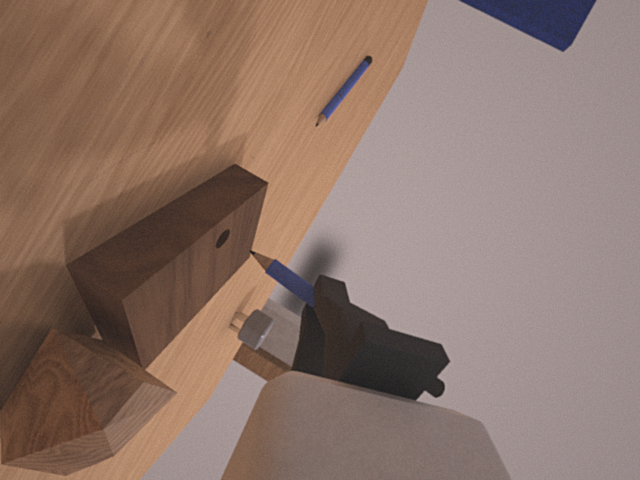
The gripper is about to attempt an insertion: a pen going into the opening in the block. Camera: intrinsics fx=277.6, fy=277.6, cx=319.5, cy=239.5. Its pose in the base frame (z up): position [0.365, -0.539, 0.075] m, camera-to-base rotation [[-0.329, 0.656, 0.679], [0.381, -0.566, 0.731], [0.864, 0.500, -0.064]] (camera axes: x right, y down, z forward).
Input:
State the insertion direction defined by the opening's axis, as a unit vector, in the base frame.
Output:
[0.00, 0.00, -1.00]
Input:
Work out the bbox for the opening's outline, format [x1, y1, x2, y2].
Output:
[215, 229, 230, 248]
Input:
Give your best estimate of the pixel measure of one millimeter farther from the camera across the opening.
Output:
0.7
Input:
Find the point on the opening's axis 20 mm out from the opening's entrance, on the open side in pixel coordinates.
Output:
(256, 258)
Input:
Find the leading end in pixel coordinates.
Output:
(249, 250)
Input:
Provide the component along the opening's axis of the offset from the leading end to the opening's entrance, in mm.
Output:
14 mm
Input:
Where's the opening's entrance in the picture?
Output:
(223, 238)
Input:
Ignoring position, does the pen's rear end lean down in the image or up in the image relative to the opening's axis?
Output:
Down
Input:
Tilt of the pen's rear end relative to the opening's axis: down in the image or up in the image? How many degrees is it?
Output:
Down, 6 degrees
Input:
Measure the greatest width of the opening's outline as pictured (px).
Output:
23 px
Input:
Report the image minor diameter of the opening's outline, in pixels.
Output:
8 px
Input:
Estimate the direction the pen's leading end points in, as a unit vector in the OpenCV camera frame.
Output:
[-0.81, -0.58, 0.05]
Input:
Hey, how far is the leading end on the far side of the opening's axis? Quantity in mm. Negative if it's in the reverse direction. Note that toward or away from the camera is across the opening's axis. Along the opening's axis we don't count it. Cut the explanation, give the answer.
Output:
+3
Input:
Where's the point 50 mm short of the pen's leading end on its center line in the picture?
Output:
(328, 308)
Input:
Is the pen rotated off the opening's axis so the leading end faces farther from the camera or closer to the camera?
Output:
Closer
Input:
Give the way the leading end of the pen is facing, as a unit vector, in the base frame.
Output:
[-0.09, 0.06, -0.99]
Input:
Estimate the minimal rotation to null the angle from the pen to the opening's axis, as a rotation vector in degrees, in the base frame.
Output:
[-3, -5, 0]
